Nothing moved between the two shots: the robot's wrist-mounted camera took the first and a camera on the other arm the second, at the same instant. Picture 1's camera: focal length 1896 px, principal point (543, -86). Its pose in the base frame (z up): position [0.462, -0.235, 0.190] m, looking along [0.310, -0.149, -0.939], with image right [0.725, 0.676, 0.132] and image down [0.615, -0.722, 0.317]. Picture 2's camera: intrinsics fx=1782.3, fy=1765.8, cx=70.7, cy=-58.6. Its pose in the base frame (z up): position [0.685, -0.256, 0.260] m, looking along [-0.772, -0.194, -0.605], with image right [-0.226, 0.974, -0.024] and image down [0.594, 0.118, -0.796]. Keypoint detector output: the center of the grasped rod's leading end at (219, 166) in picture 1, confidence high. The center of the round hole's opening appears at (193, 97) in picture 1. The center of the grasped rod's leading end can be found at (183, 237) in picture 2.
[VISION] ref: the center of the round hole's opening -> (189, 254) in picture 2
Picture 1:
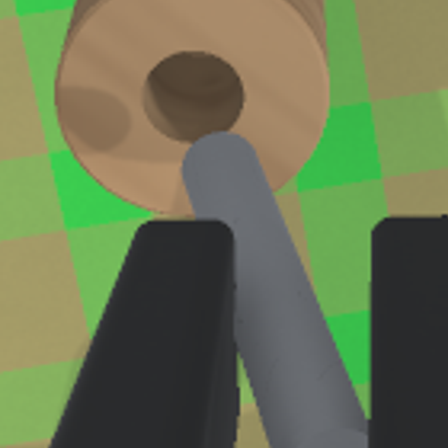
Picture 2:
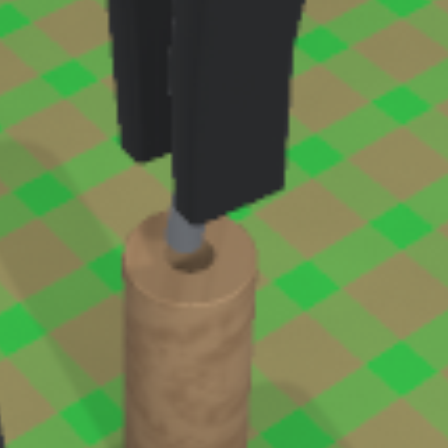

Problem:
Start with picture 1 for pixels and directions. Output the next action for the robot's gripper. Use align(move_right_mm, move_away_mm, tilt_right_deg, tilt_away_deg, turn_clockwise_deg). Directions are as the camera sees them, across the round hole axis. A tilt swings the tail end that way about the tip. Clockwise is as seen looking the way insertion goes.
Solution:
align(-2.4, -2.3, -11, 1, 0)
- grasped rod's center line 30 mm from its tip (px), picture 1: (299, 381)
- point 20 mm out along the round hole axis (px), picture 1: (180, 218)
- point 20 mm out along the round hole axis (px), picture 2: (192, 162)
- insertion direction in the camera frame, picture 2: [0.02, 0.80, 0.61]
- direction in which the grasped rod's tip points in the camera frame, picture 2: [-0.06, 0.69, 0.73]
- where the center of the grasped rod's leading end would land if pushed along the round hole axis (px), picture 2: (183, 269)
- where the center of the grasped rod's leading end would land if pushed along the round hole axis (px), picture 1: (222, 126)
